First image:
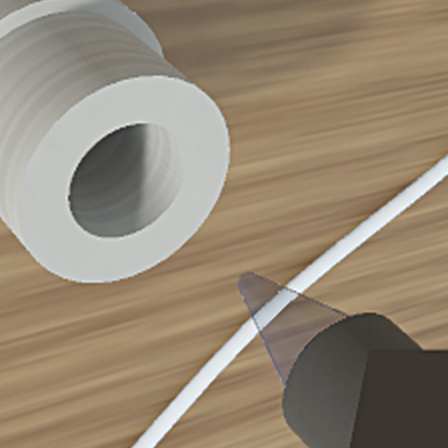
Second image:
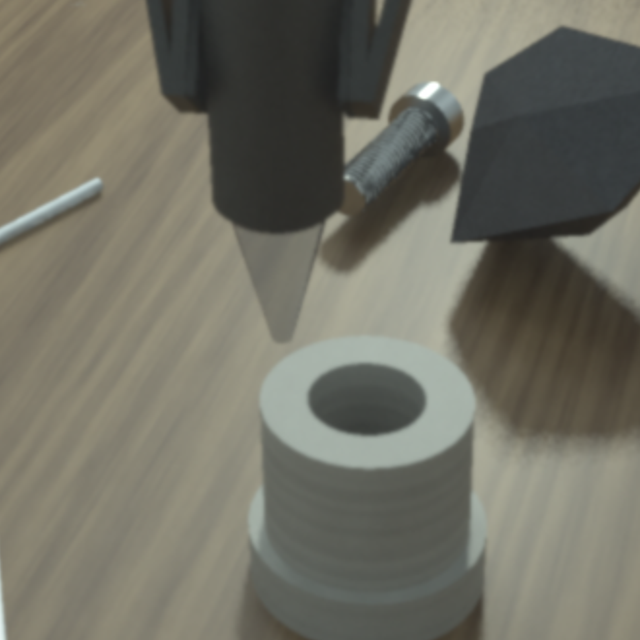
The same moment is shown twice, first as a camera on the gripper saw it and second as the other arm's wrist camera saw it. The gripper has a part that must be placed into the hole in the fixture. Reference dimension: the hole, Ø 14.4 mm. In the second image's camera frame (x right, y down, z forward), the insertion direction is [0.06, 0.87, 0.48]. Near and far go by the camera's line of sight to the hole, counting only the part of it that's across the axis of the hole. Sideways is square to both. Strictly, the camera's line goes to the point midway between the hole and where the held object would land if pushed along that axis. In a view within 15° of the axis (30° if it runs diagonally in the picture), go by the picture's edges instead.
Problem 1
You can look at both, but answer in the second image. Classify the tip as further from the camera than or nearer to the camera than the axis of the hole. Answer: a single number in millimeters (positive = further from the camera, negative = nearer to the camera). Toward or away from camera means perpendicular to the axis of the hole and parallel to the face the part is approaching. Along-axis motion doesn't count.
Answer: -5.7
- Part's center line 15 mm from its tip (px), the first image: [320, 353]
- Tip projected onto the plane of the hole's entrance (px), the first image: [188, 224]

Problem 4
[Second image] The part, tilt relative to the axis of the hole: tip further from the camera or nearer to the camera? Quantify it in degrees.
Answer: 0°
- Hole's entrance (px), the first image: [128, 181]
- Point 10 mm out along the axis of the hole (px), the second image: [366, 330]
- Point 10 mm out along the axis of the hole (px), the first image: [171, 223]
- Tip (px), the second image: [282, 337]

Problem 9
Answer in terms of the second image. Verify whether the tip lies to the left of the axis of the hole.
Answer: Yes
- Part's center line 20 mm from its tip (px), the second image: [277, 189]
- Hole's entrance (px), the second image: [366, 398]
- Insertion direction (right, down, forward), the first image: [-0.61, -0.36, 0.71]
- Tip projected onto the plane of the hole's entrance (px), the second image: [284, 427]
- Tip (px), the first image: [246, 280]

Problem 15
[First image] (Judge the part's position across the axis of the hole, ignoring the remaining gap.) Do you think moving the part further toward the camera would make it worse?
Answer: No
